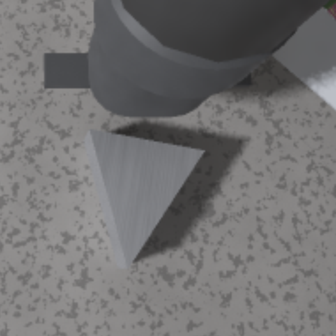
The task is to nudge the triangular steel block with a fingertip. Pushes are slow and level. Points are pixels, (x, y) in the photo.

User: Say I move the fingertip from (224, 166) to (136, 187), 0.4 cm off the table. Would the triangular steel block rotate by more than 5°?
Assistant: Yes.
